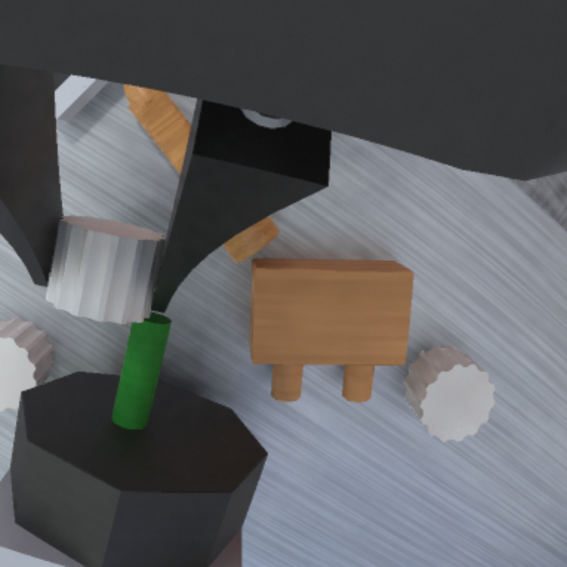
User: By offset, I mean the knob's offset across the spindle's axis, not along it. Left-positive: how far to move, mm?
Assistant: -12.8 mm
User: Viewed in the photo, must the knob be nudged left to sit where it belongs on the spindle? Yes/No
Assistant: No
